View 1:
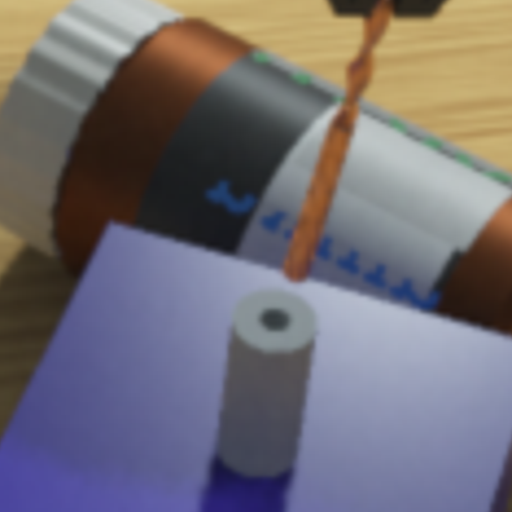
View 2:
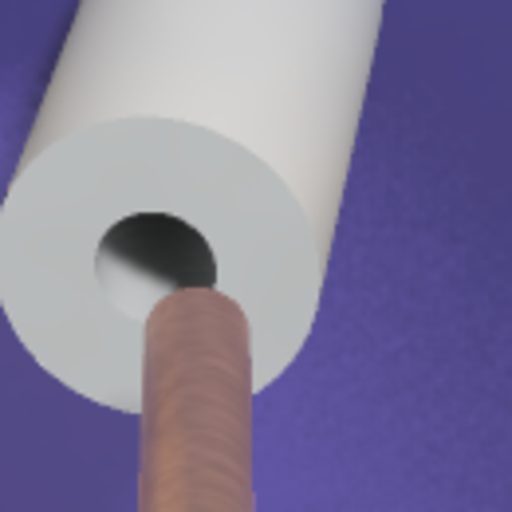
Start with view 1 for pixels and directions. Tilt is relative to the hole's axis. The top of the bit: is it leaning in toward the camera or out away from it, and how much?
Out away from the camera, 1.8 degrees

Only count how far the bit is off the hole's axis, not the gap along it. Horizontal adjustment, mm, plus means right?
-1.5 mm

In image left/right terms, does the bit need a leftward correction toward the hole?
Yes

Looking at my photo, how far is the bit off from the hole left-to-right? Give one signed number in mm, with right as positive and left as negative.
+1.5 mm

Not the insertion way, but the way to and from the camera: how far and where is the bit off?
1.7 mm too far from the camera

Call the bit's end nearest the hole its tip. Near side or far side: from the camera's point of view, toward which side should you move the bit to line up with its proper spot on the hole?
Near side

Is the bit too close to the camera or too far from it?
Too far

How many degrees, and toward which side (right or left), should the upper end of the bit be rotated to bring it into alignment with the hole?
7.2° to the left
